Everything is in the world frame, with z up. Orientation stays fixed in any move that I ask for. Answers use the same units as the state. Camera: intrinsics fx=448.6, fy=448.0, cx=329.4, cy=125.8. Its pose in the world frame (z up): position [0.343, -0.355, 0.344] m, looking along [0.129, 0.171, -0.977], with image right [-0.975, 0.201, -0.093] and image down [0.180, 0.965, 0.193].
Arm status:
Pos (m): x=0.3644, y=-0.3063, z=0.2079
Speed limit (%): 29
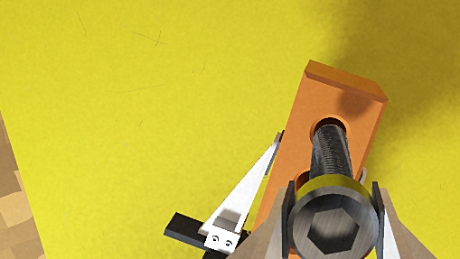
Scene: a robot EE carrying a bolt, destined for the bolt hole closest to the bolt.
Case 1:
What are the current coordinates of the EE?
x=0.3644, y=-0.3063, z=0.2079
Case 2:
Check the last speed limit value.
29%
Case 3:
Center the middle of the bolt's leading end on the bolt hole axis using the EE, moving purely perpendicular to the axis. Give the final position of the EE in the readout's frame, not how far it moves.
x=0.3644, y=-0.3062, z=0.2079
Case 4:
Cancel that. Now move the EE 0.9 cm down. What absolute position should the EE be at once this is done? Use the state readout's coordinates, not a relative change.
x=0.3644, y=-0.3063, z=0.1989
